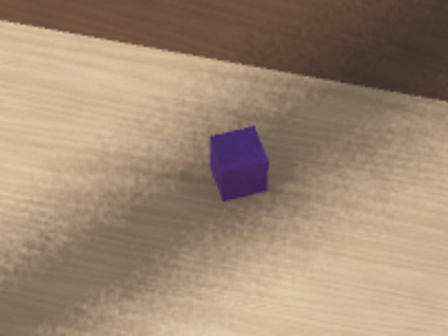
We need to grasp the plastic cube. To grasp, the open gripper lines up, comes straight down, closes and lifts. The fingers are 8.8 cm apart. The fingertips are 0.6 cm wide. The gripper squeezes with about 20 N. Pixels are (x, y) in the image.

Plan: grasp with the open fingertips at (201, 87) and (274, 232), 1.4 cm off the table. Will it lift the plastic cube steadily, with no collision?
Yes
